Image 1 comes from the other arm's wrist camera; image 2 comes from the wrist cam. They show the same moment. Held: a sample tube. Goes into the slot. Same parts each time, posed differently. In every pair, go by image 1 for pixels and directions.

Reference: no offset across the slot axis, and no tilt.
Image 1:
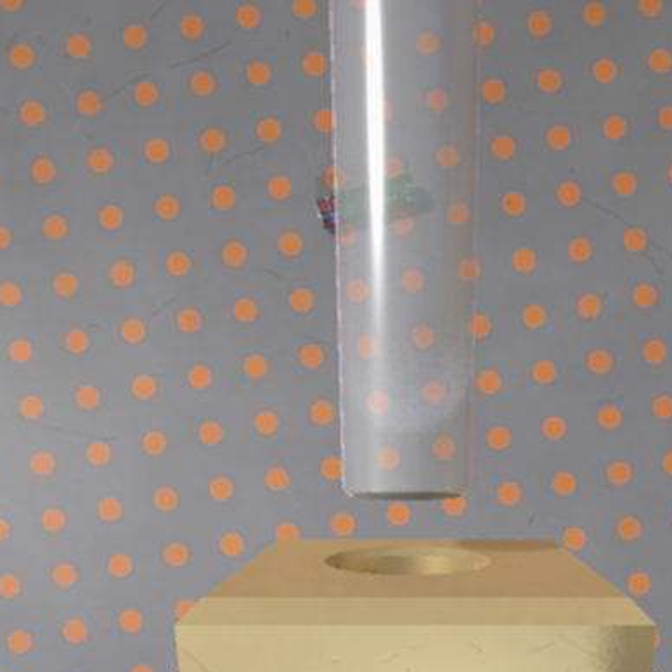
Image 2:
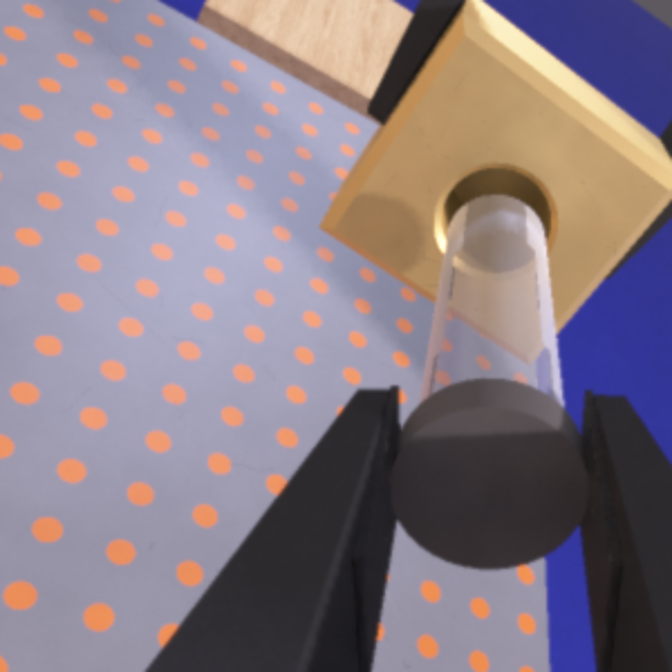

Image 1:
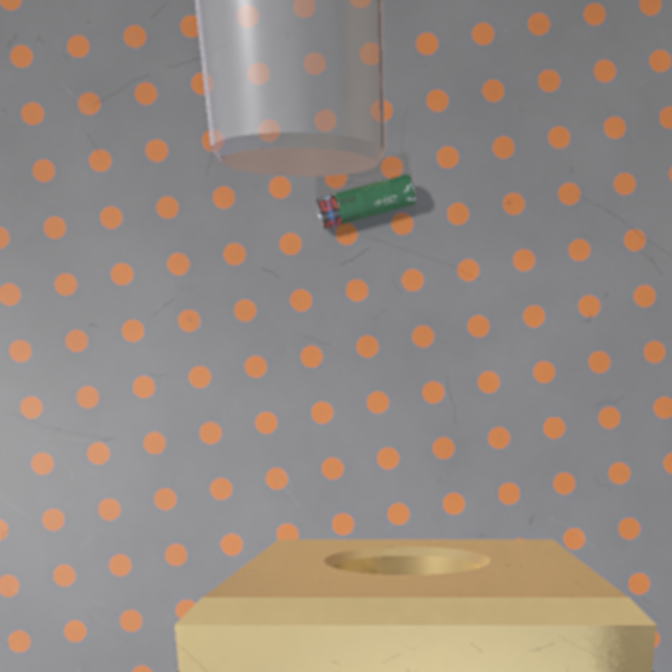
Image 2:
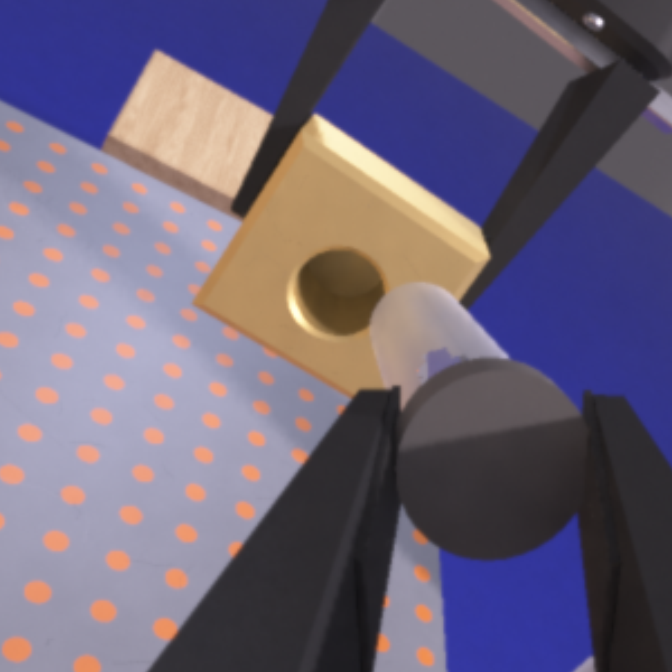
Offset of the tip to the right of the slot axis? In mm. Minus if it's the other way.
-11.6

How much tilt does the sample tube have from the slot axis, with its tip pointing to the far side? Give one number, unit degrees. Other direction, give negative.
9
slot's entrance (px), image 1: [407, 559]

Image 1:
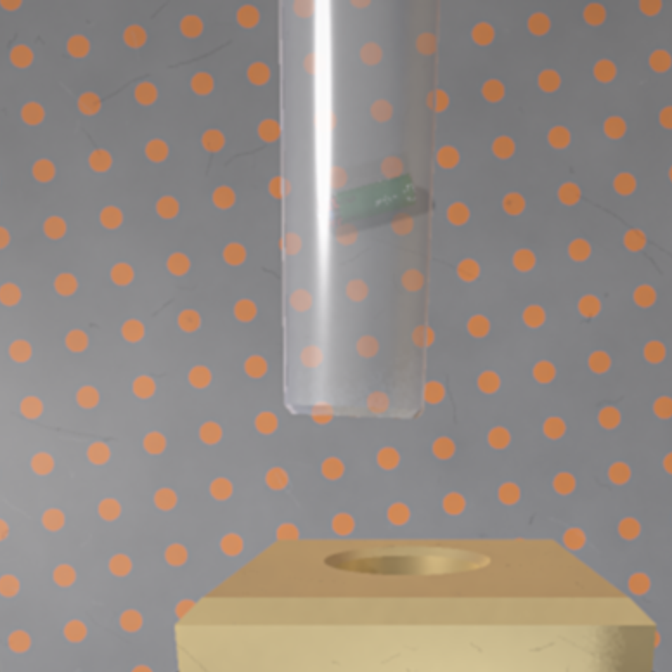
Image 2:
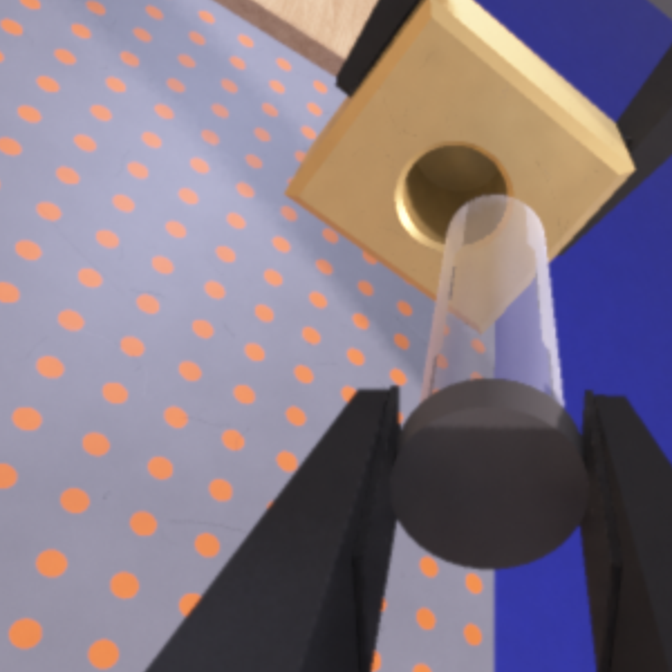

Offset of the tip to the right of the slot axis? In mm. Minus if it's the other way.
-6.7

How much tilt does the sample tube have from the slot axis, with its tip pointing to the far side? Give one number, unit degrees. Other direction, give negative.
1
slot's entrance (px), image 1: [407, 559]

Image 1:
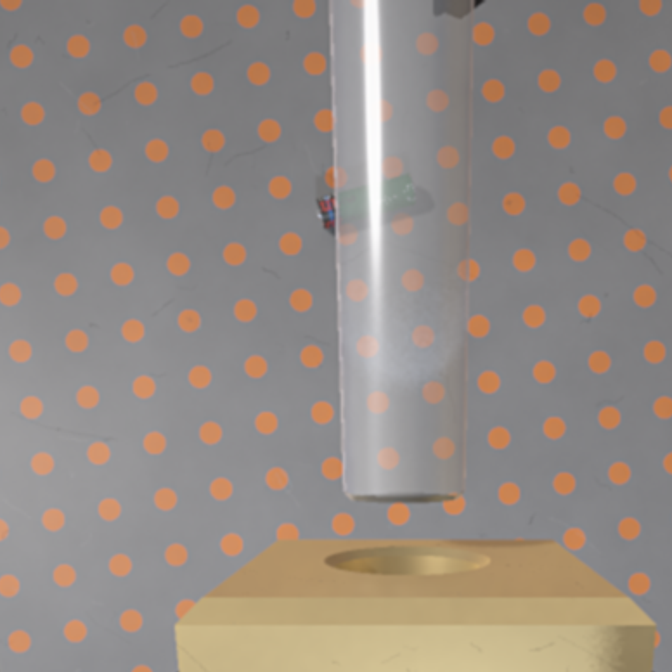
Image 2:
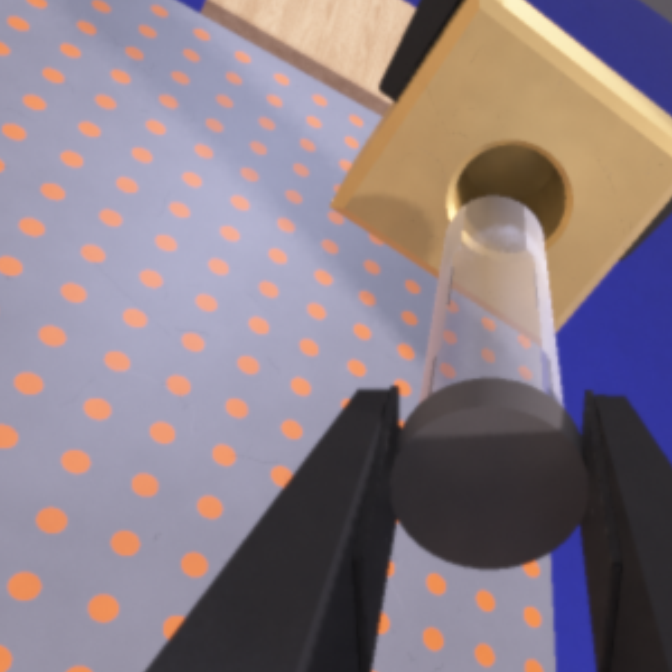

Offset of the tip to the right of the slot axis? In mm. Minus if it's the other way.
-0.4

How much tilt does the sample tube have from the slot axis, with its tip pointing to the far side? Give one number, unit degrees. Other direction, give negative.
0
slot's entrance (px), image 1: [407, 559]

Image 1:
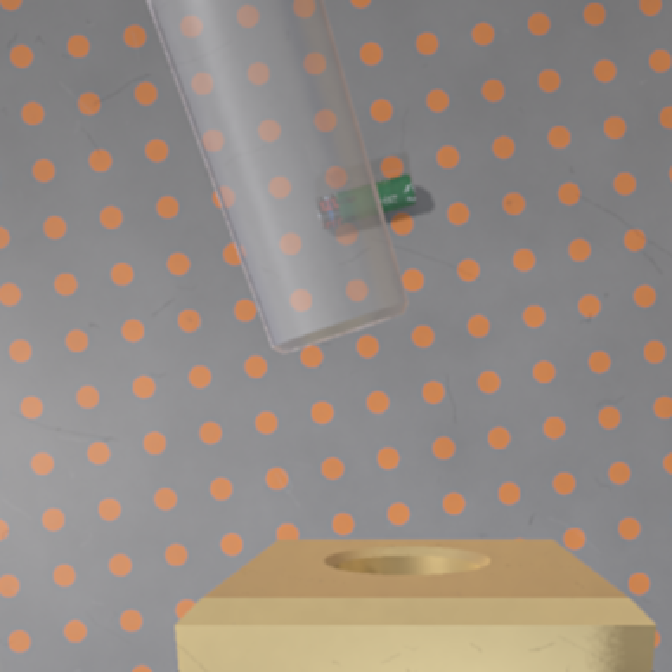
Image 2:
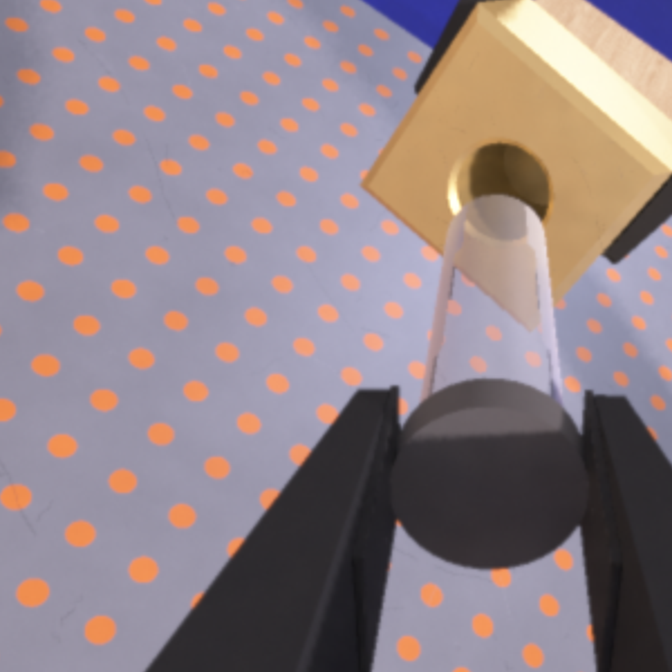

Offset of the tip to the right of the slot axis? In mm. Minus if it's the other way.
-7.9

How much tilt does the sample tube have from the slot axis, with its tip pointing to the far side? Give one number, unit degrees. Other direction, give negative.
7
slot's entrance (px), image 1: [407, 559]

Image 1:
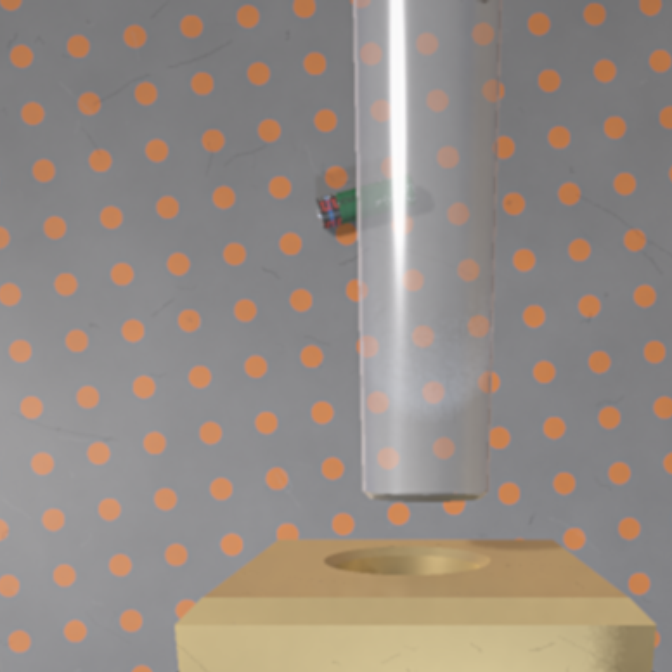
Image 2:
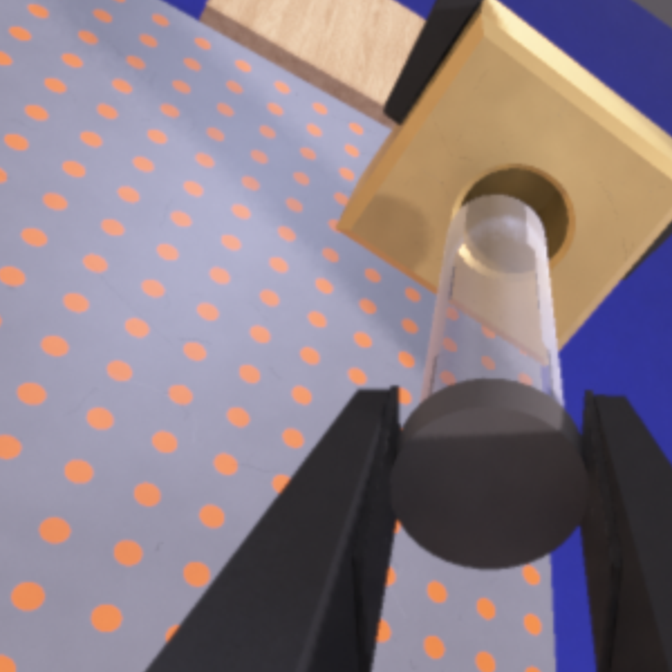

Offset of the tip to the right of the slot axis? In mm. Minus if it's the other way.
2.6

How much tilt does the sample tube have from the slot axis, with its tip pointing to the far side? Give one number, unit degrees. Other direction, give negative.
0
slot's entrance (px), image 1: [407, 559]
